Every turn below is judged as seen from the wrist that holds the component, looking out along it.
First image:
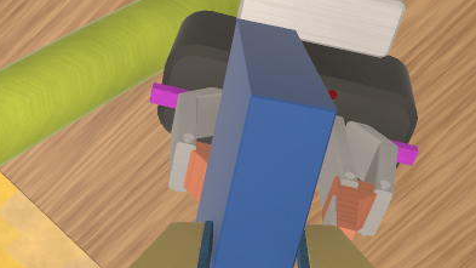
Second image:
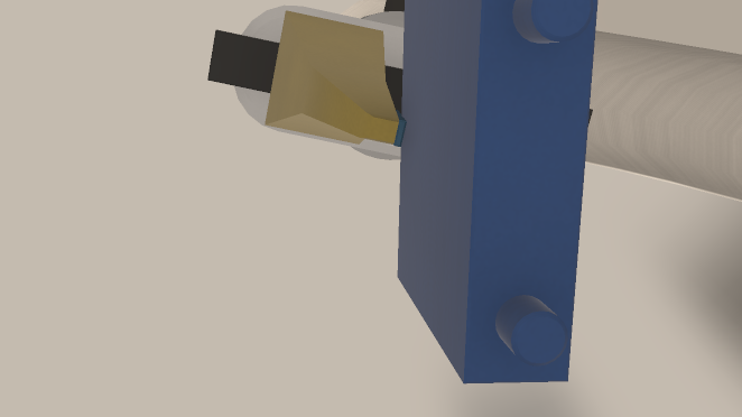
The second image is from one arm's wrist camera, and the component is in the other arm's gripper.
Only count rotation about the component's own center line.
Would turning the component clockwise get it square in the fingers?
No
